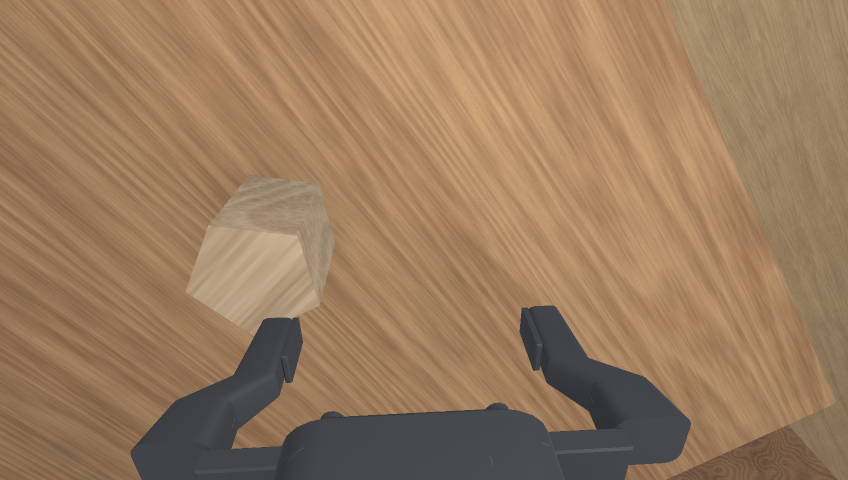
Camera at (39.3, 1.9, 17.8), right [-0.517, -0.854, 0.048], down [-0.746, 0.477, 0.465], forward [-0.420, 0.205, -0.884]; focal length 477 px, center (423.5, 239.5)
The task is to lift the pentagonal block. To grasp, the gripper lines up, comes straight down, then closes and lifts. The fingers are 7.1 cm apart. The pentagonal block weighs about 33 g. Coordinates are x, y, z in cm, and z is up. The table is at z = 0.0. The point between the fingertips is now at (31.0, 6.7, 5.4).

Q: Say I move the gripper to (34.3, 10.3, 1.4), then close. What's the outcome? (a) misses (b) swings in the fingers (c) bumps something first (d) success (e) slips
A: d

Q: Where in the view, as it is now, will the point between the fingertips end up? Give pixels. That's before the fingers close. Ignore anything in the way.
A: (285, 245)

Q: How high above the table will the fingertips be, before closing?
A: 1.4 cm

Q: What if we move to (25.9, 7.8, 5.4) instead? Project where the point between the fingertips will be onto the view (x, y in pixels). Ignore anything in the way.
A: (459, 429)

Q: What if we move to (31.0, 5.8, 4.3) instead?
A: (432, 294)
